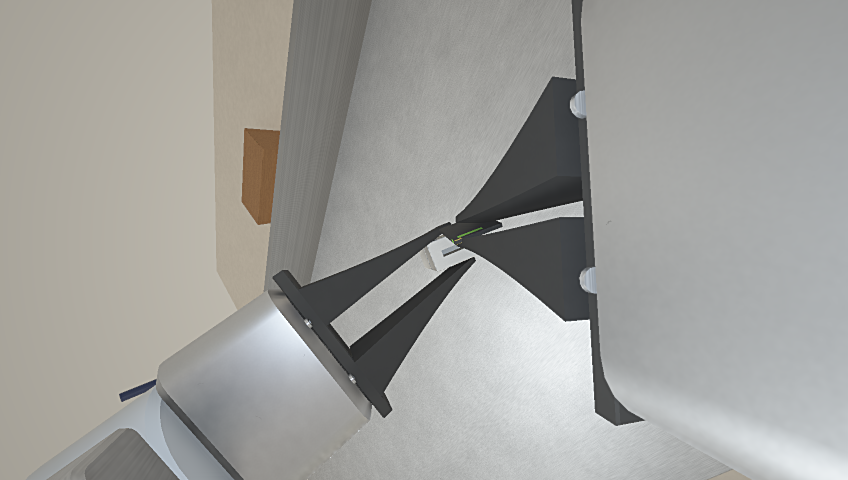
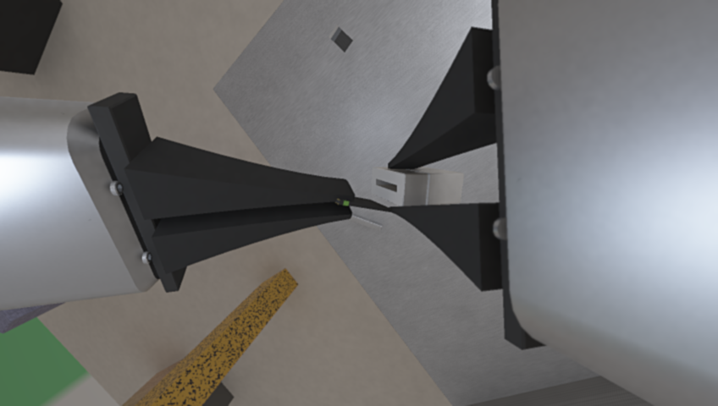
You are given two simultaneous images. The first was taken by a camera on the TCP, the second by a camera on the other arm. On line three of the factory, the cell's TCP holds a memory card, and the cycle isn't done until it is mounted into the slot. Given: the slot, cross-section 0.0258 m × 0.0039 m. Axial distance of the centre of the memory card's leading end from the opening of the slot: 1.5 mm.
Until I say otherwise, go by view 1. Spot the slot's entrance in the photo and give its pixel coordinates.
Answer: (462, 245)
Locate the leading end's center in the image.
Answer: (459, 223)
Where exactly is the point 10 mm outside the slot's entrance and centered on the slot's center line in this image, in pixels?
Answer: (468, 244)
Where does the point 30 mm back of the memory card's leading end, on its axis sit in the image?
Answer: (477, 233)
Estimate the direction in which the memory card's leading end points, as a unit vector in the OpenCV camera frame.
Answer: [-0.17, -0.21, 0.96]
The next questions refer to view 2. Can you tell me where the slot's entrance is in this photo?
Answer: (385, 185)
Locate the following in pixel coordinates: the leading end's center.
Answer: (380, 205)
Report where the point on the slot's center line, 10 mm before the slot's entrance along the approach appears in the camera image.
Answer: (369, 185)
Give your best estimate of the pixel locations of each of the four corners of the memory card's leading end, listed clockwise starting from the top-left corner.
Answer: (370, 199), (392, 208), (391, 212), (369, 202)
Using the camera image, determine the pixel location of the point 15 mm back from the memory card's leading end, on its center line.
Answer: (358, 201)
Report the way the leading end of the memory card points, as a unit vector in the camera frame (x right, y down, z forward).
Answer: [0.86, 0.14, 0.49]
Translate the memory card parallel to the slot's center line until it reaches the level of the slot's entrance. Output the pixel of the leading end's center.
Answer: (382, 205)
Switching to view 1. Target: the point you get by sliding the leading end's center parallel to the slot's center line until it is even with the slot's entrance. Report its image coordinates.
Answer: (458, 223)
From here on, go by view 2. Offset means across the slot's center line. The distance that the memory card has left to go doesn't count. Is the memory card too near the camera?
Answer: No
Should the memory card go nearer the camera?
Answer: Yes
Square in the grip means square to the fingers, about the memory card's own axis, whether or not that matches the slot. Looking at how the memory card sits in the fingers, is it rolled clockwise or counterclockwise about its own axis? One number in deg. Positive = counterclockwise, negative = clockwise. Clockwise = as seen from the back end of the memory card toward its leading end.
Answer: 20
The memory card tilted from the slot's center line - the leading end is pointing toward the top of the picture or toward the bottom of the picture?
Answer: down
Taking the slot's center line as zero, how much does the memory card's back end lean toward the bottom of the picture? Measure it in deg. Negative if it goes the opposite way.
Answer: -12
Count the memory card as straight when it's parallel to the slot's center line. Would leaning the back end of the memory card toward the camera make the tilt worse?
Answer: Yes
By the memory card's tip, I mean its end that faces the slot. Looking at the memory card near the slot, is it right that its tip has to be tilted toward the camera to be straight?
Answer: Yes
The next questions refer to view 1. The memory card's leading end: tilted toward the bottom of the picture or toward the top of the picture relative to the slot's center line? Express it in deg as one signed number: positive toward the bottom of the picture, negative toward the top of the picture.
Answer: -14
